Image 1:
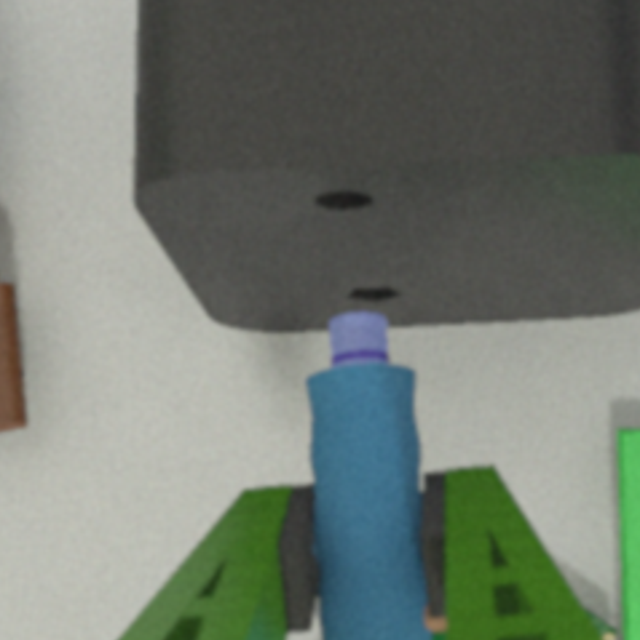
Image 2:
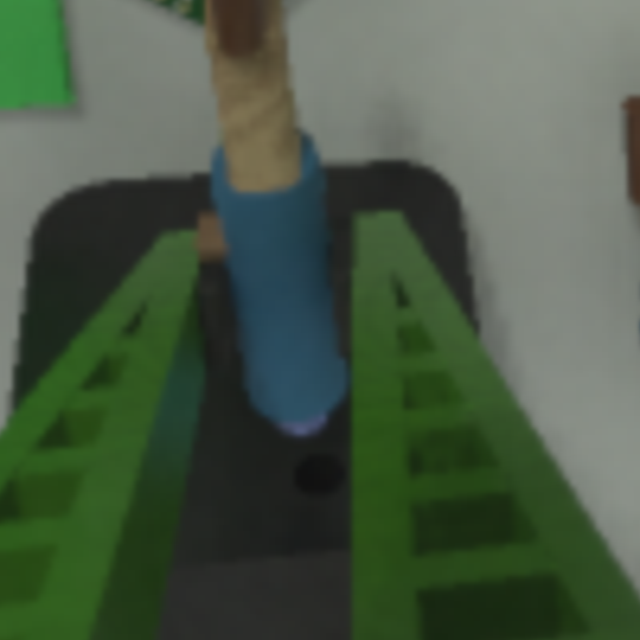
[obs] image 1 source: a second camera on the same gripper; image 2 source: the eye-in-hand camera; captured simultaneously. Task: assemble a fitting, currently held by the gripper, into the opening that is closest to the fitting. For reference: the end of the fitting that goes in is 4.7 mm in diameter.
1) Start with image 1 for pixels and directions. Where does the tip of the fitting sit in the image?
(357, 320)
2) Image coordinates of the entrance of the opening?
(343, 200)
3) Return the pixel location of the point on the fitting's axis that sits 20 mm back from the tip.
(372, 562)
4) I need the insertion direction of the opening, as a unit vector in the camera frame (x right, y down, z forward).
[-0.07, -0.95, 0.30]
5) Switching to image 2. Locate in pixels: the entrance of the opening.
(319, 474)
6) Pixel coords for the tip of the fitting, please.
(303, 414)
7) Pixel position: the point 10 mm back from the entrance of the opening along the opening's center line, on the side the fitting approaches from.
(314, 410)
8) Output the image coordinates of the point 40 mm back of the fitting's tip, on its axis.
(255, 94)
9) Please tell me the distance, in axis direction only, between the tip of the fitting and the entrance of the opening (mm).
10.9 mm
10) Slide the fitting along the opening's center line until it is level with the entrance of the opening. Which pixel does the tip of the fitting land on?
(308, 484)
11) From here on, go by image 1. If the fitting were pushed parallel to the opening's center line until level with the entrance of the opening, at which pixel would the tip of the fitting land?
(355, 196)
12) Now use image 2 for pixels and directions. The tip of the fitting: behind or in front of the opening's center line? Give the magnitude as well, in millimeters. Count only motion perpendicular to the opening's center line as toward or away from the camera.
in front, 0.9 mm
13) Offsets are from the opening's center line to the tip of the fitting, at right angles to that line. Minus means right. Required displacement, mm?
-1.1 mm
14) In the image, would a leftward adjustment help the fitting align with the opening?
No
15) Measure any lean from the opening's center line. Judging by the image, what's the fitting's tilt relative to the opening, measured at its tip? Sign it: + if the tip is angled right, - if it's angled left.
2°
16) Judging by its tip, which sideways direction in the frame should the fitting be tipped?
Left
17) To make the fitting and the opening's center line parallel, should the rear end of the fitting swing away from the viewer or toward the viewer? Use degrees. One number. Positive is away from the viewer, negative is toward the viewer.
0
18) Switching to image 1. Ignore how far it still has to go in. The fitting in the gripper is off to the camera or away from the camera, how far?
To the camera, 1.1 mm.
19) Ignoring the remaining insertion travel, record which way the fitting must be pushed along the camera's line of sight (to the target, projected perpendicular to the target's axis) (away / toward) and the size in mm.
Away, 1.1 mm
